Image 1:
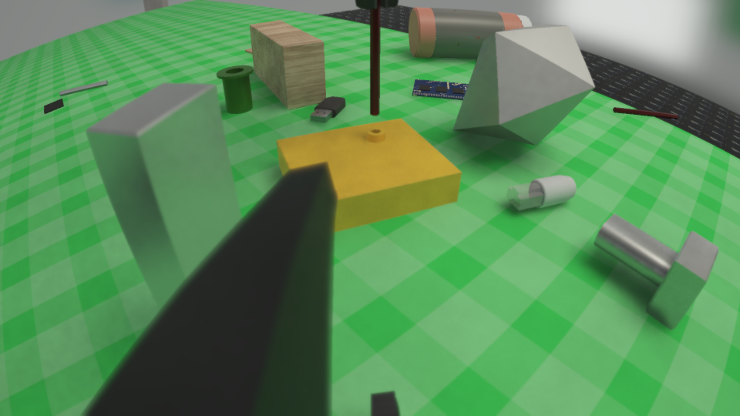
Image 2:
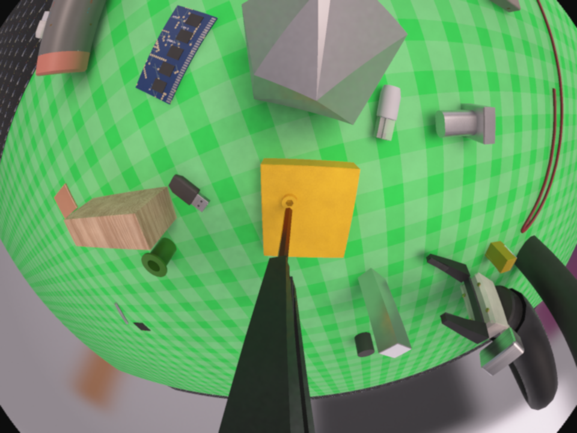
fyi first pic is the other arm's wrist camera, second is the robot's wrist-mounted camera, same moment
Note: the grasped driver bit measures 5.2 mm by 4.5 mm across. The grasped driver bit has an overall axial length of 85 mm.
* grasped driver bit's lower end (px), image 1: (374, 114)
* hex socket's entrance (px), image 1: (375, 131)
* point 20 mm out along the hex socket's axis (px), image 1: (376, 96)
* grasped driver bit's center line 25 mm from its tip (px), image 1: (375, 69)
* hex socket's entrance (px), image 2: (289, 203)
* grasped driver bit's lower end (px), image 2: (288, 210)
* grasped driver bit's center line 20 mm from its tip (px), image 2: (286, 227)
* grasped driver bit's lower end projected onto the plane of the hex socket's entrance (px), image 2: (288, 203)
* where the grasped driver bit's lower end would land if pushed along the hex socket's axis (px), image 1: (374, 130)

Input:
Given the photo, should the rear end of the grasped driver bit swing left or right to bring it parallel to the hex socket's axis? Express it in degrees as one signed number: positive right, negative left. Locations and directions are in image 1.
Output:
0

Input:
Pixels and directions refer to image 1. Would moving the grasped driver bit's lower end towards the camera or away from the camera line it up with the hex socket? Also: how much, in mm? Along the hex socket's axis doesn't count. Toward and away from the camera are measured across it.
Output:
0 mm

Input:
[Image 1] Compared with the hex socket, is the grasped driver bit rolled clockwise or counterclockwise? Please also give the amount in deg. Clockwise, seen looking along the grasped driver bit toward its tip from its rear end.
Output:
Hard to tell from this view: probably between 0 degrees and 32 degrees counterclockwise. I'd look again from closer, or from another side.

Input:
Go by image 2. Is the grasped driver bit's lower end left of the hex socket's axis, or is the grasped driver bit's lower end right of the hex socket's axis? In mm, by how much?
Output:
0 mm

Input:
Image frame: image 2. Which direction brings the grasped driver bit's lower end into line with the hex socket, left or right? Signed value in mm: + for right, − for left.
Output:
0
